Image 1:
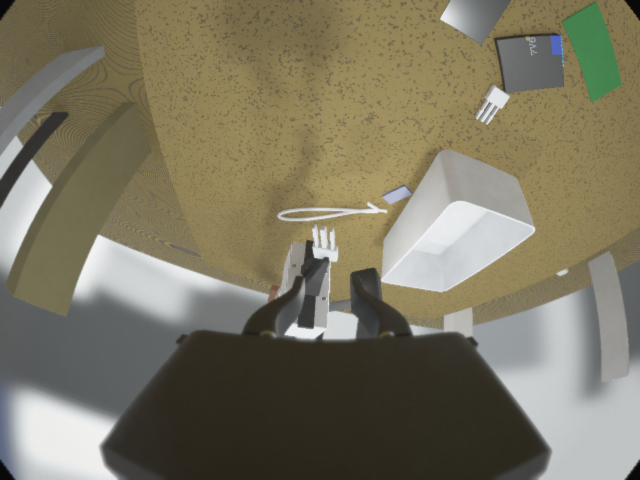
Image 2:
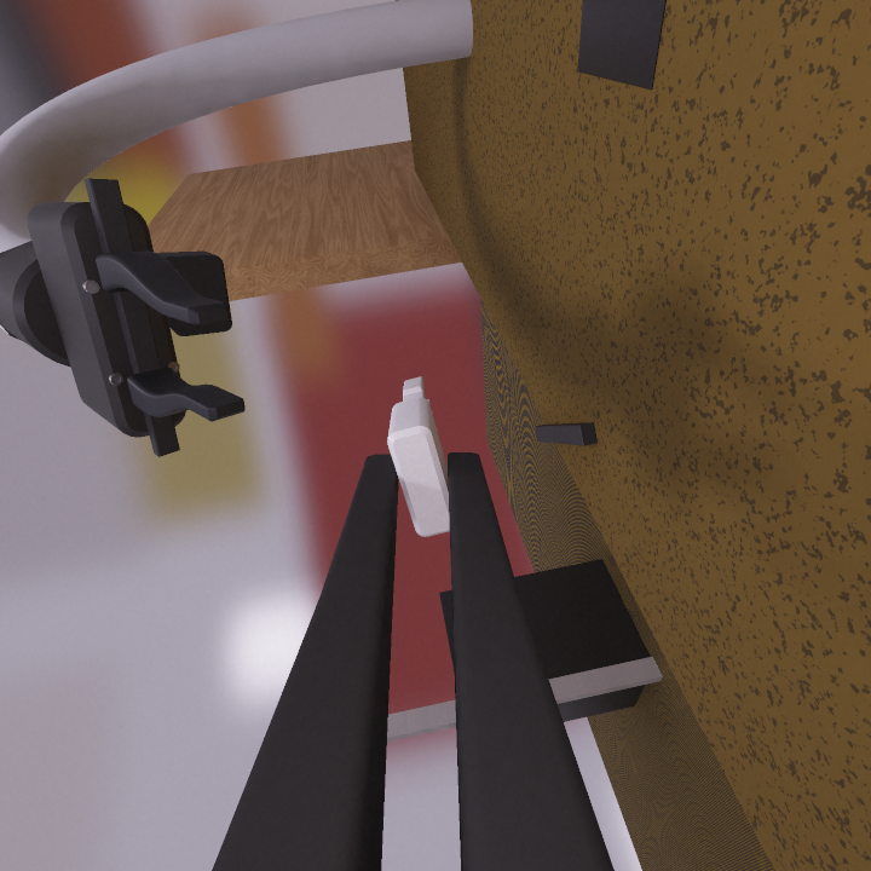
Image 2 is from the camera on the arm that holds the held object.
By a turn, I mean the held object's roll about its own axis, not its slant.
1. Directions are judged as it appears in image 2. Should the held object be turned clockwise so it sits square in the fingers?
yes

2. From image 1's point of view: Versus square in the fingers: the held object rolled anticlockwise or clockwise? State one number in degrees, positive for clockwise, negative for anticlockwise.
13

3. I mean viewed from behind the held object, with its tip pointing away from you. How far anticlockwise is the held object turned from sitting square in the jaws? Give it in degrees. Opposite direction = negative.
13

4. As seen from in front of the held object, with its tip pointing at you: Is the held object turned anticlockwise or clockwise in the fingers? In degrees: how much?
13° clockwise
